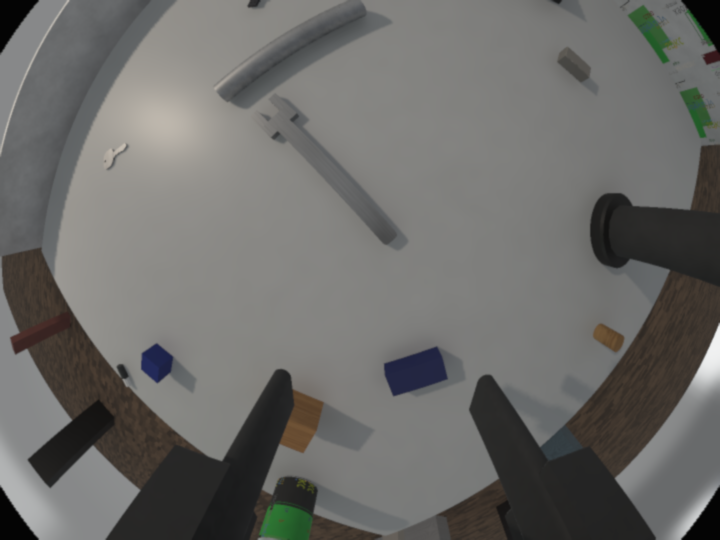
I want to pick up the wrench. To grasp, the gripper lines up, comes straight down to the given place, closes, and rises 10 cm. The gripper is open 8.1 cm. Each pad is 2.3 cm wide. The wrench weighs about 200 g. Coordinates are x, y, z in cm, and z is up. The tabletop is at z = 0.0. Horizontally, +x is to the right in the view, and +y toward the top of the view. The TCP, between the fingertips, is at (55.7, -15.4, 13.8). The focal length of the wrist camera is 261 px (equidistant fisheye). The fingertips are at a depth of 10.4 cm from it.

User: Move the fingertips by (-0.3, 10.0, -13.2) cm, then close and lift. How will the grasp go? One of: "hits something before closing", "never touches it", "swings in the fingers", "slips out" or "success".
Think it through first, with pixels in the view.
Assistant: Open fingertips: (328, 186) and (422, 190)
Their height above the table: 0.6 cm
Way in: a finger hits the wrench at (326, 177).
Answer: hits something before closing

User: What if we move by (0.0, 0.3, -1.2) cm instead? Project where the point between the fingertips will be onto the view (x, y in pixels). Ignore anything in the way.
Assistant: (384, 374)

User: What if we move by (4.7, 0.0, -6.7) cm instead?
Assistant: (448, 331)

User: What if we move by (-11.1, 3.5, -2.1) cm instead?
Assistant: (183, 298)

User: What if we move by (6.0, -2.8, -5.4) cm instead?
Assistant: (466, 374)
